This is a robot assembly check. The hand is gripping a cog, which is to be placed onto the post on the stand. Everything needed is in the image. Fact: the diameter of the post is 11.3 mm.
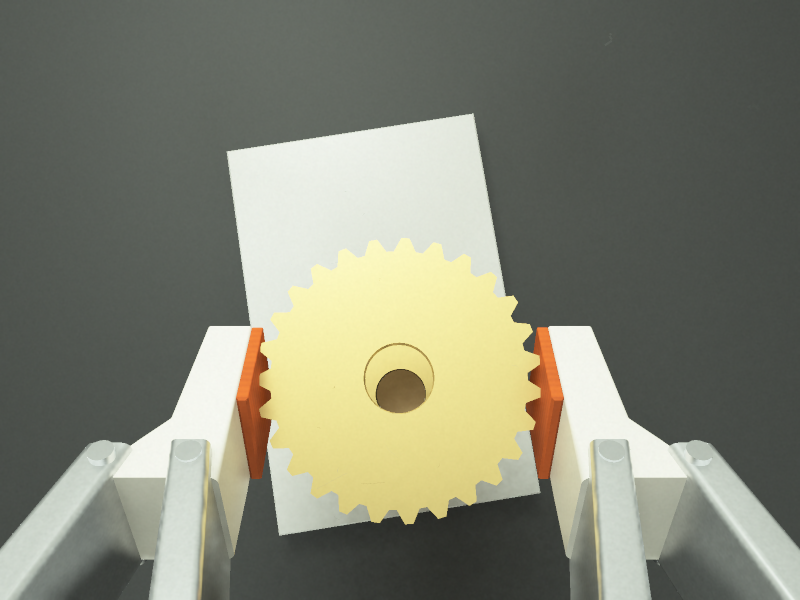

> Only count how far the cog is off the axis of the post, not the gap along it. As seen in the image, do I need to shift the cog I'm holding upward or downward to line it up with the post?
downward
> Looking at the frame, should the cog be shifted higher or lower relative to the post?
Lower
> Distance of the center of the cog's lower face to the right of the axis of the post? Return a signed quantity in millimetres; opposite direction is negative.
0
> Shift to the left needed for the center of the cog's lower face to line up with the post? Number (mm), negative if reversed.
0
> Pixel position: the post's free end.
(400, 394)
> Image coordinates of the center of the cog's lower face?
(399, 378)
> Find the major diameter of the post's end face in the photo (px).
49
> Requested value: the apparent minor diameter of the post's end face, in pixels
48
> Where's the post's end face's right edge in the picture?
(425, 394)
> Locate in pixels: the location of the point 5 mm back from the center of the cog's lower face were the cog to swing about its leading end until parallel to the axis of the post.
(399, 378)
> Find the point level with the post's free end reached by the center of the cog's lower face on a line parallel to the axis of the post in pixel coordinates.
(399, 380)
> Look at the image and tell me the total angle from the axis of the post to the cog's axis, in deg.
0
